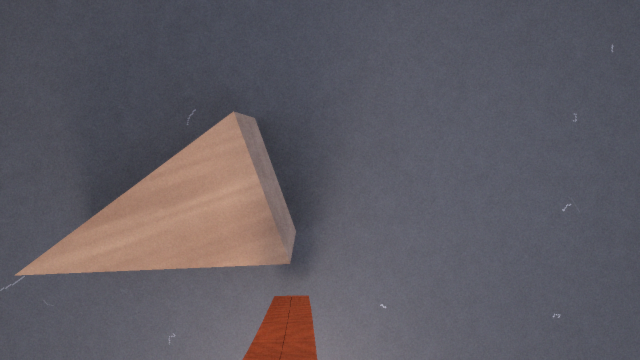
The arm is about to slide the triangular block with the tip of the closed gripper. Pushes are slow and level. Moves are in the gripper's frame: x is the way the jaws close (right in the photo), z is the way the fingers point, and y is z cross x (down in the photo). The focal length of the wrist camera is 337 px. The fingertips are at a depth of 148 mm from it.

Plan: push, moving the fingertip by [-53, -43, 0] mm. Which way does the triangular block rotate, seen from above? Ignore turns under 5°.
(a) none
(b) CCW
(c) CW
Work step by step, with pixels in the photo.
The push goes from [291, 301] to [163, 207].
In the photo, it goes mostly left.
The center of mass is at [198, 206]. Projected to the push's height, it's at [208, 200].
The push's line passes below the center of mass.
Pushing left, below the center of mass, turns it clockwise.
Answer: c
